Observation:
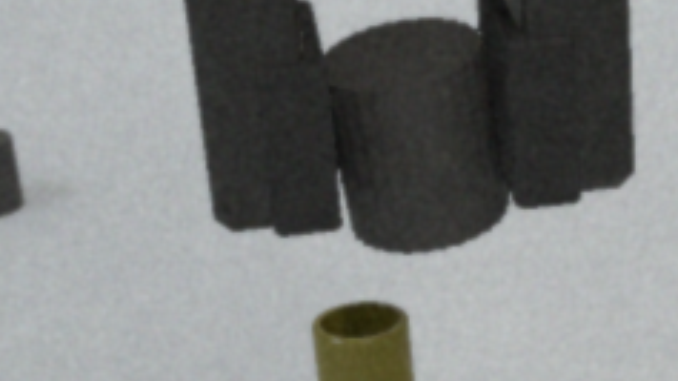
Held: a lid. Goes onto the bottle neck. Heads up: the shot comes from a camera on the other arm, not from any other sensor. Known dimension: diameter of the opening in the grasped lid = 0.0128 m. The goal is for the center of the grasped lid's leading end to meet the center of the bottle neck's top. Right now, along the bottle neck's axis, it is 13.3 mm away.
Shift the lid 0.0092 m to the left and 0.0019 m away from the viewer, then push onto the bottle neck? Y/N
No. Tilt the lid's top 6° to the right and 6° away from the viewer, pivoting on its bottom. Then make that move, and guide it straight on.
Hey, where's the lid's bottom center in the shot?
[430, 213]
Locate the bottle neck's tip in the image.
[359, 320]
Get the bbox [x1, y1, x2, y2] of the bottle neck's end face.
[311, 300, 408, 341]
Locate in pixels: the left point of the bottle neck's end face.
[311, 325]
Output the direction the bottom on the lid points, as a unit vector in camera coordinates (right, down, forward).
[0.17, 0.80, 0.58]
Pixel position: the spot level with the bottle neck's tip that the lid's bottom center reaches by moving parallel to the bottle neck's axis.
[439, 320]
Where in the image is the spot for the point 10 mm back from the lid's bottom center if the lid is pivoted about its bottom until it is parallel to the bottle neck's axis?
[423, 129]
